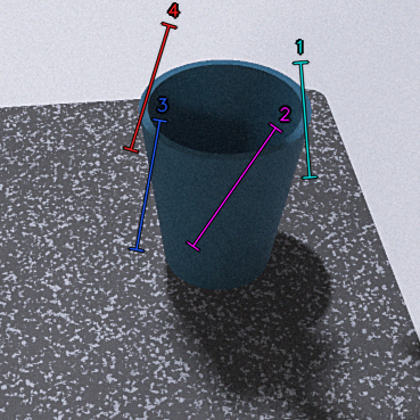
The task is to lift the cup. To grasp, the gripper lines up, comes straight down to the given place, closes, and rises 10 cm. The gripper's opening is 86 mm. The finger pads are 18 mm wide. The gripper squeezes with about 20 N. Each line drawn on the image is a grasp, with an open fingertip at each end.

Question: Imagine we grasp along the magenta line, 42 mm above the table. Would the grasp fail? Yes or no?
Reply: No
